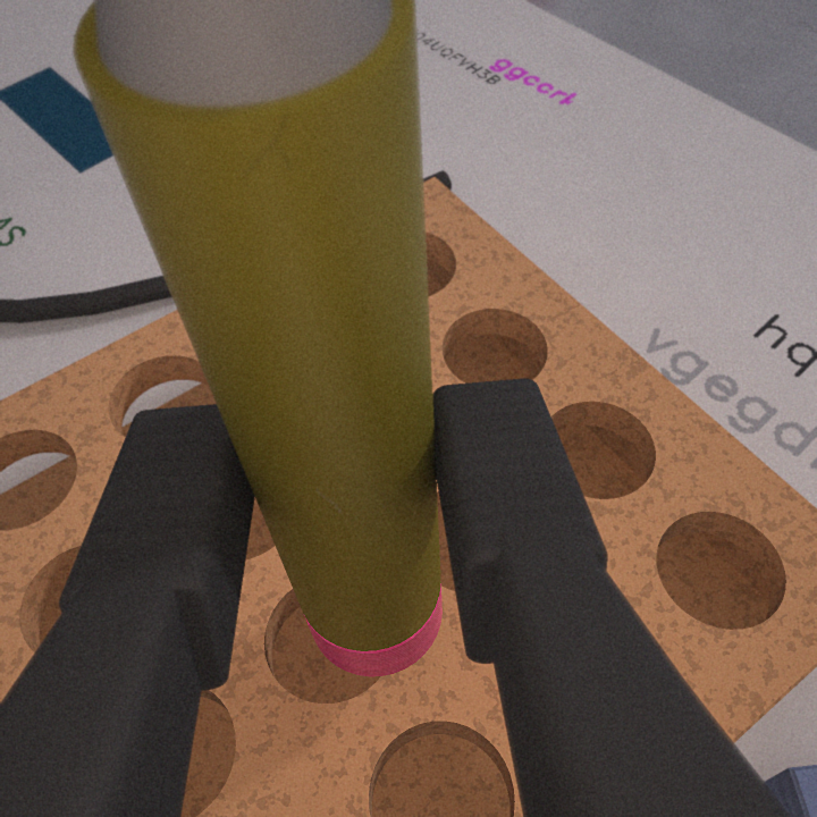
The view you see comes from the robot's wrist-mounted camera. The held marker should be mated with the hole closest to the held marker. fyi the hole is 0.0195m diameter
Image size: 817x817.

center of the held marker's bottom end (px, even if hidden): [376, 612]
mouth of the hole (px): [329, 636]
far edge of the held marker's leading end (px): [363, 559]
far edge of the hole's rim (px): [317, 577]
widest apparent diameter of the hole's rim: 134 px
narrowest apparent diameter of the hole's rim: 125 px
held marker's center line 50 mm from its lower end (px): [332, 411]
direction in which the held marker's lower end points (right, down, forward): [0.05, 0.58, 0.82]
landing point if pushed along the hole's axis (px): [378, 628]
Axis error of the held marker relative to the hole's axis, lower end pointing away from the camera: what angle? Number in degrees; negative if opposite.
-1
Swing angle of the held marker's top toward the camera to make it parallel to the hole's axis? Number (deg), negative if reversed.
1
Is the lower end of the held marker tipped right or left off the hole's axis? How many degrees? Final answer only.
right, 1 degree
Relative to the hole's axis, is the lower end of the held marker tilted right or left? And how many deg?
right, 1 degree
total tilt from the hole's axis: 2 degrees
